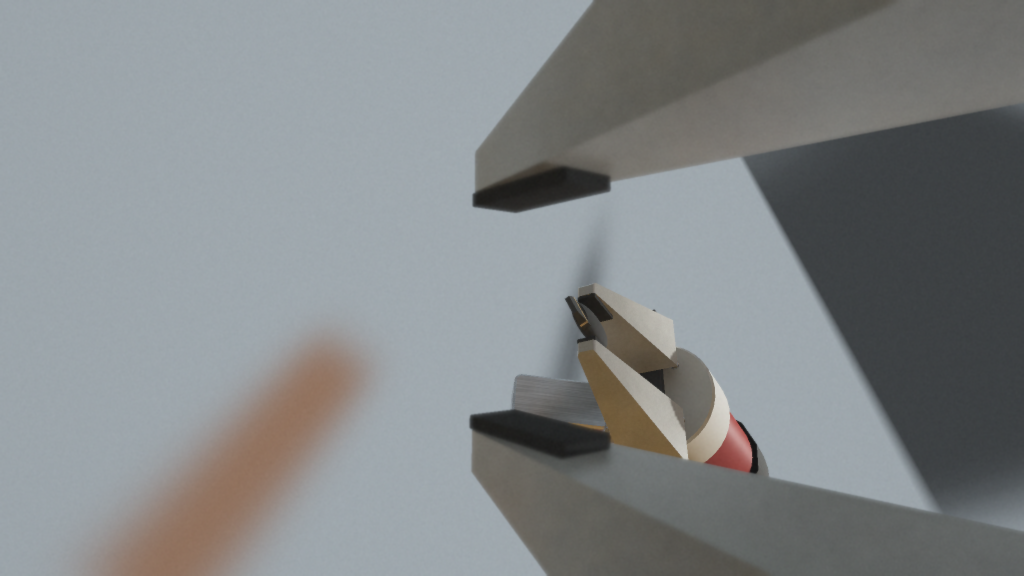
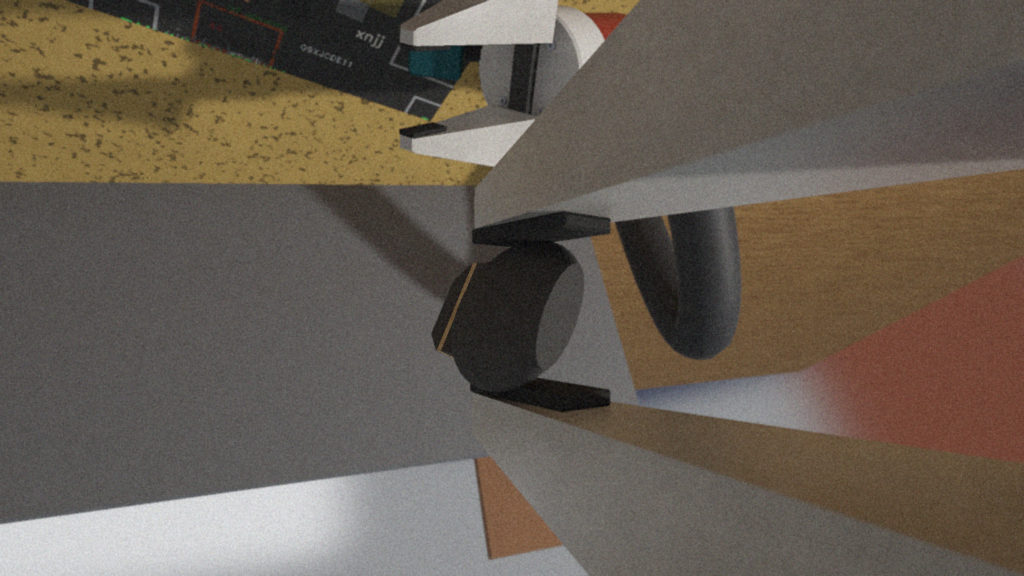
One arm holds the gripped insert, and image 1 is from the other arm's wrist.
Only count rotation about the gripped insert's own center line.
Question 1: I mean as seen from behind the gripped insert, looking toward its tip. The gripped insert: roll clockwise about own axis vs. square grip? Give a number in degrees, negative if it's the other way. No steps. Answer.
24
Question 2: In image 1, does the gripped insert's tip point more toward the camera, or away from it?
toward
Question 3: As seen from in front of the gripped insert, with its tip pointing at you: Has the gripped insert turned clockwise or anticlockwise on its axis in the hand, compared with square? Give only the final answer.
anticlockwise
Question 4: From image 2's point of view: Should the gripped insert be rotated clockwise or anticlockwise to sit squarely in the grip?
anticlockwise
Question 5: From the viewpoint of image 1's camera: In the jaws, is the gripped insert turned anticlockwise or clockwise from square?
anticlockwise
